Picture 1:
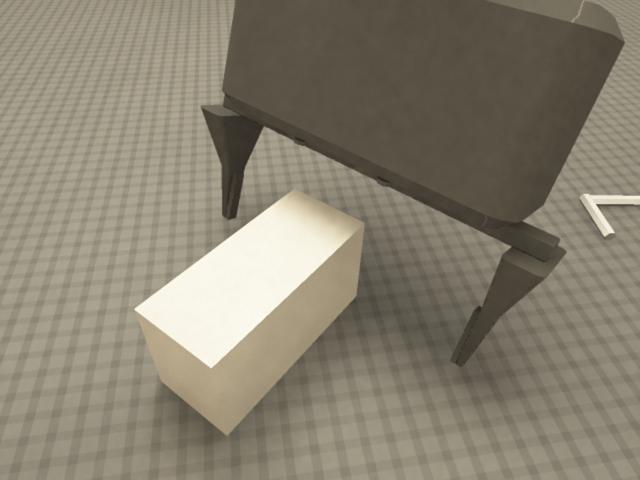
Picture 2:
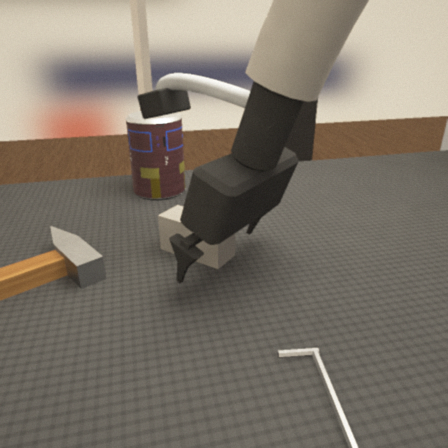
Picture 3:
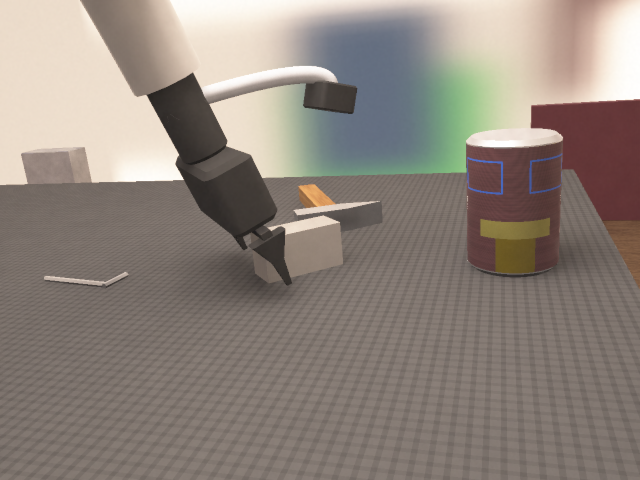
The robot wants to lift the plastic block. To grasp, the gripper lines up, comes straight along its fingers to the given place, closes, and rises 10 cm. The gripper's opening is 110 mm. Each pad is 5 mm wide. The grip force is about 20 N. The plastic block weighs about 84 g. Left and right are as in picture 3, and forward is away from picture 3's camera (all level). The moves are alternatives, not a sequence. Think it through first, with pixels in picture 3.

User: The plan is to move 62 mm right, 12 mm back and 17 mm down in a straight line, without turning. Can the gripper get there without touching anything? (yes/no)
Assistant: Path of the gripper's tip: (265, 264) to (335, 282)
Height above the table: 9 mm to -8 mm
After 33 mm, a finger hits the table at (276, 258).
Answer: no

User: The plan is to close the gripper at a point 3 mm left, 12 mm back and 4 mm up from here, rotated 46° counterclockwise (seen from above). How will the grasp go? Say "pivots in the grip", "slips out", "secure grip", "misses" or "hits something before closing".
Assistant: Open fingertips: (204, 263) and (319, 267)
Their height above the table: 13 mm
Way in: clear.
The fingers overlap it by 27 mm from their tips.
They meet a corner or a slope.
That's too steep for friction to hold.
Answer: slips out
